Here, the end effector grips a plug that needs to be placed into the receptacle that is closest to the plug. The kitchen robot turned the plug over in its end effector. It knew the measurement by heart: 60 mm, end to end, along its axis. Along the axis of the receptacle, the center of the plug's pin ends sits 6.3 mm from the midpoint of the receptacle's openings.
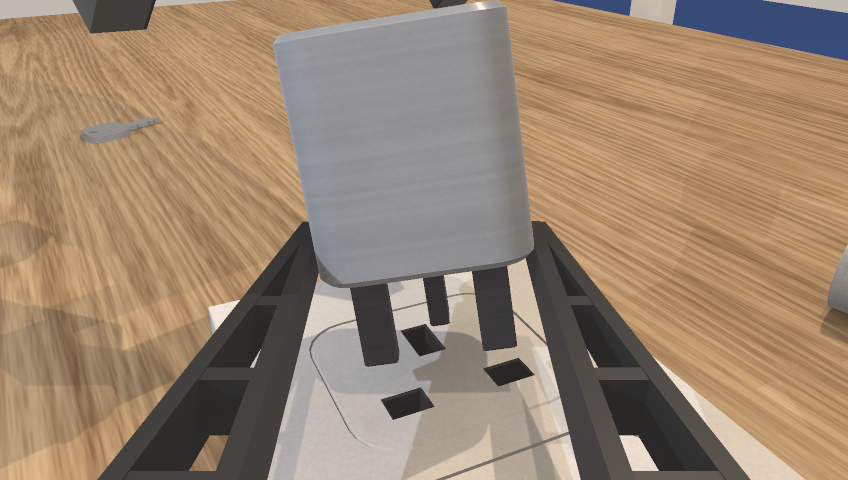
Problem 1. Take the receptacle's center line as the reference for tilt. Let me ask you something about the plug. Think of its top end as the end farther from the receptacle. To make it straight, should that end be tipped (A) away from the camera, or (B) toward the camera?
B
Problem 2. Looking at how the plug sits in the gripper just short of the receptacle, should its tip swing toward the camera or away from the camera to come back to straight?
Its tip should swing 12° away from the camera.
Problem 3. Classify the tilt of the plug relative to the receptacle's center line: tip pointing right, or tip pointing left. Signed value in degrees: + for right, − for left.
9
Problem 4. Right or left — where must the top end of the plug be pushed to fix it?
It must be pushed to the right.
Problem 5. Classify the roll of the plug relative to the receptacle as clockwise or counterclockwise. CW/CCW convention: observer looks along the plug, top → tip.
clockwise
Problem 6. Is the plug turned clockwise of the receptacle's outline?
Yes.
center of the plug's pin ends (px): [440, 333]
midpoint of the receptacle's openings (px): [438, 359]
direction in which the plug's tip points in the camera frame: [0.15, 0.95, 0.27]
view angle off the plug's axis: 67 degrees
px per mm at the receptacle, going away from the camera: 3.0
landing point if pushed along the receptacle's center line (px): [440, 358]
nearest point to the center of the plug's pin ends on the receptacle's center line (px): [438, 334]
